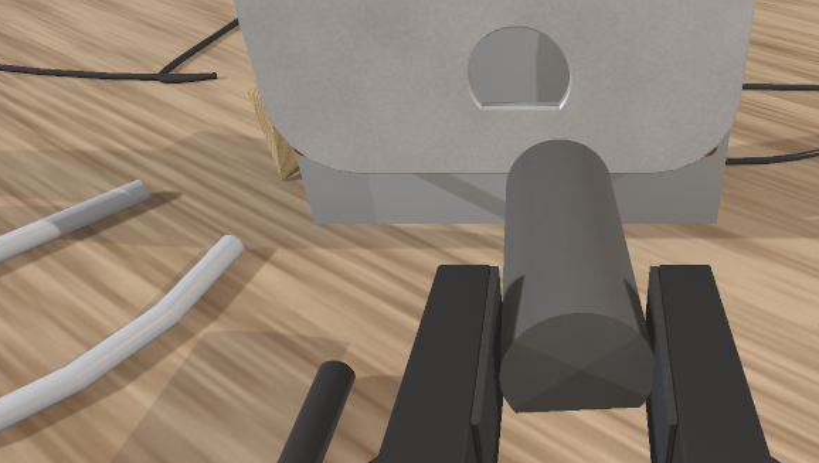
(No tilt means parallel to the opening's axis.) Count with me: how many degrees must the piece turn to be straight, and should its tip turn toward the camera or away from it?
8 degrees, toward the camera.
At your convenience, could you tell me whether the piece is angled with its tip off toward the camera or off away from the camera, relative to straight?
Away
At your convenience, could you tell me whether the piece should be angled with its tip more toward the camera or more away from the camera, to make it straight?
Toward
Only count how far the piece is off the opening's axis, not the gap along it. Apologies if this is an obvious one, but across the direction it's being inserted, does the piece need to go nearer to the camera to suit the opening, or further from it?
nearer
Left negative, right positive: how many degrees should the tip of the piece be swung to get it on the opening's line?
3°
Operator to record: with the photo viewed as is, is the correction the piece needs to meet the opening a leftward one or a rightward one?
Leftward
